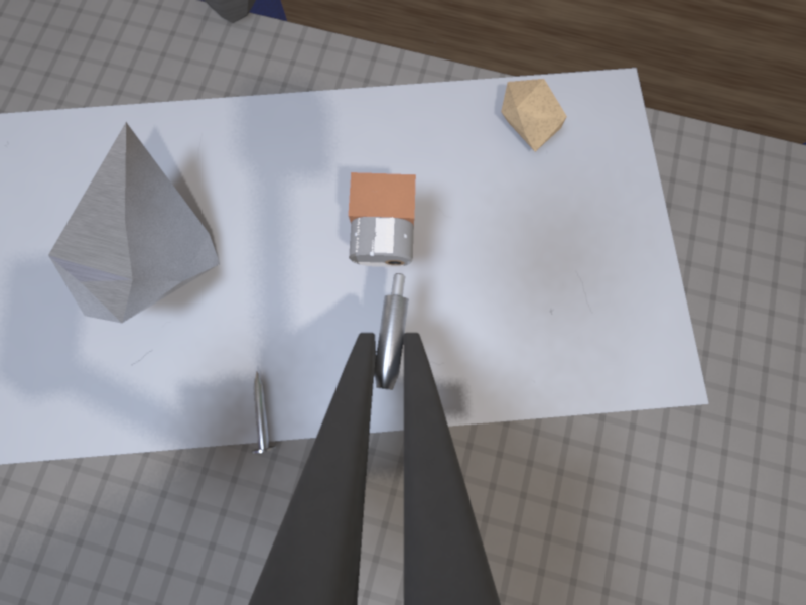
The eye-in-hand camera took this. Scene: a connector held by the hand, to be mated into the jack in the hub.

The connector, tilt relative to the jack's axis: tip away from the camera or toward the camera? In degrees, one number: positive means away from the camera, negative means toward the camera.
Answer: 0
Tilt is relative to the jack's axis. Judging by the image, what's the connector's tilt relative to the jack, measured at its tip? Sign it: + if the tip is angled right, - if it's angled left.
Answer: 5°
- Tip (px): (399, 274)
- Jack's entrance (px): (394, 262)
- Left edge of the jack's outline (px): (387, 262)
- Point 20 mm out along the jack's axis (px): (392, 306)
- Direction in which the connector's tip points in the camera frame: [0.13, -0.98, 0.18]
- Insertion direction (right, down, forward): [0.04, -0.98, 0.18]
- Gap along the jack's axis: 5.4 mm
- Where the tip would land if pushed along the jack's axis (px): (400, 262)
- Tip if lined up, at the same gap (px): (394, 274)
